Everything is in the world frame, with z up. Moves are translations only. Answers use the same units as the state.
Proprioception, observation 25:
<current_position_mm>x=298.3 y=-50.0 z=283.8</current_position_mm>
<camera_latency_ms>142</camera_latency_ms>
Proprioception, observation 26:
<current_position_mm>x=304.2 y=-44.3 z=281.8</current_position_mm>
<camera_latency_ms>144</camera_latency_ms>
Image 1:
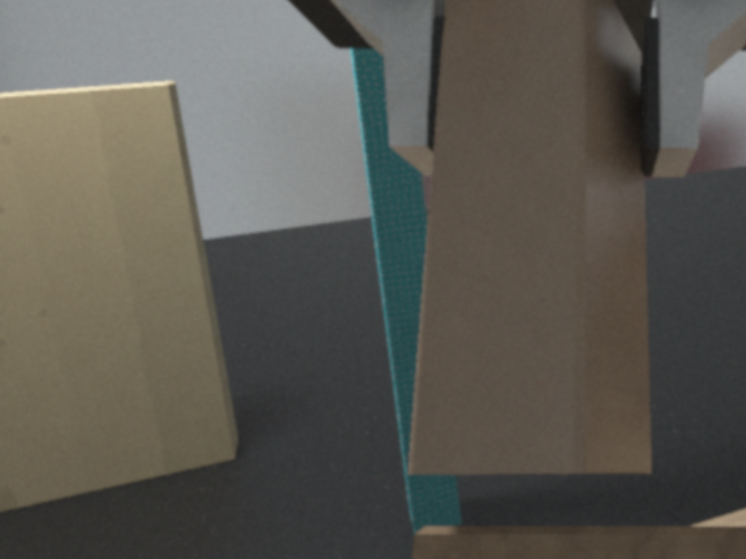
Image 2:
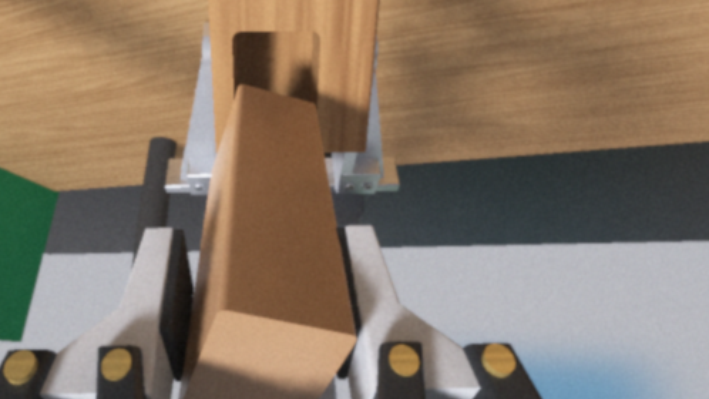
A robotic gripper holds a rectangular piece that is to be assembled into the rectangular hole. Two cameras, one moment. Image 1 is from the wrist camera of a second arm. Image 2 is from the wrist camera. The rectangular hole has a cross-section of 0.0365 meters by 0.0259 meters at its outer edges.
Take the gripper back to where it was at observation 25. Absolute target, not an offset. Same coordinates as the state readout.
x=298.3 y=-50.0 z=283.8
